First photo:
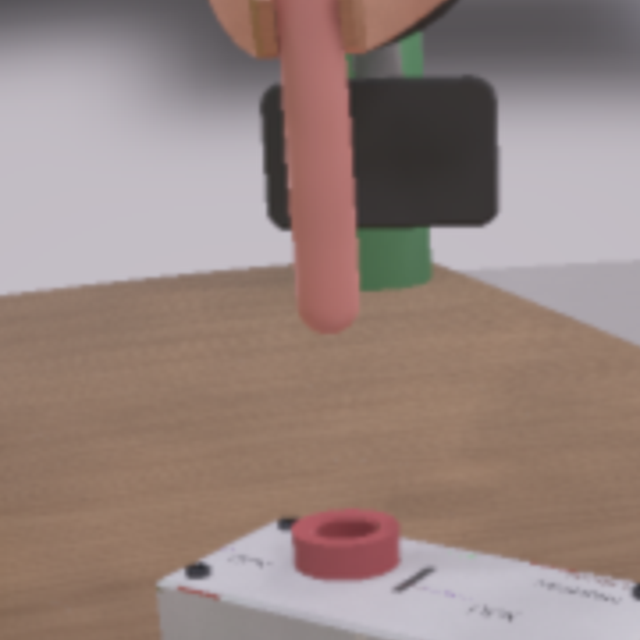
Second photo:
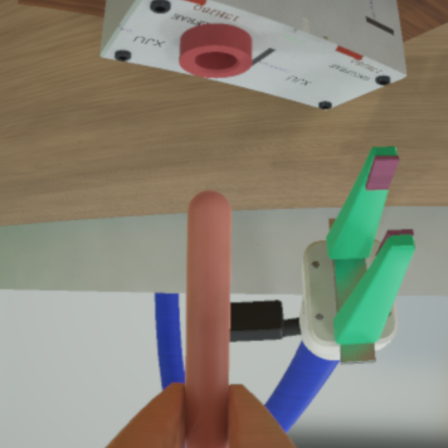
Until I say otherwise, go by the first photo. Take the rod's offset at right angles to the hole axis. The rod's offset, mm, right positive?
-0.9 mm
